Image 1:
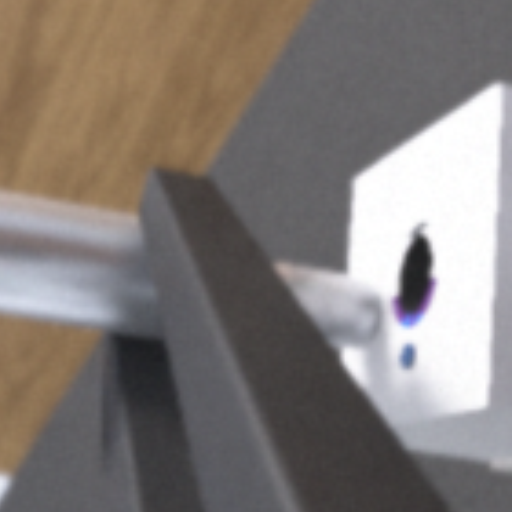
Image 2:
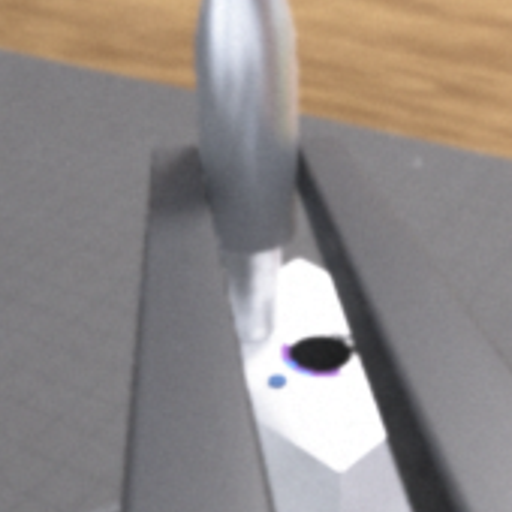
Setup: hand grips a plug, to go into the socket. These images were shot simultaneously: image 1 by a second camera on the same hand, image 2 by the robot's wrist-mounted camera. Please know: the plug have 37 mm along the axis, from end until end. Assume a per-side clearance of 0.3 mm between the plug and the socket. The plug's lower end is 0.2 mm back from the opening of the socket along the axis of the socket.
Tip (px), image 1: [371, 316]
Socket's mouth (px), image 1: [415, 274]
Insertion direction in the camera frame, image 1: [0.97, 0.18, 0.19]
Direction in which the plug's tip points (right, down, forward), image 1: [0.97, 0.18, 0.19]
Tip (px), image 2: [252, 330]
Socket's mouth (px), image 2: [320, 353]
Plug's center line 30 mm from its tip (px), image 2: [244, 32]
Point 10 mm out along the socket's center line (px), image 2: [321, 259]
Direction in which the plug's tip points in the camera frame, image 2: [0.03, 0.92, 0.40]
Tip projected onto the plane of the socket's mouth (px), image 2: [252, 331]
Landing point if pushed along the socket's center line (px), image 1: [373, 317]
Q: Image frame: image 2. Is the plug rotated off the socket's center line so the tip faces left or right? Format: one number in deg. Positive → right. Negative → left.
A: 0
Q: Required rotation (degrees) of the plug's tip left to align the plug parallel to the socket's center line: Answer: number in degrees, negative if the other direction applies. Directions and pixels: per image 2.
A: 0
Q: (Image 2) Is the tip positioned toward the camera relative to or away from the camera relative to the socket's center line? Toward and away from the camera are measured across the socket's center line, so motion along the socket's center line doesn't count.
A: Away
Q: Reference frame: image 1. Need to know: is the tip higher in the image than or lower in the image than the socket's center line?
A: Lower
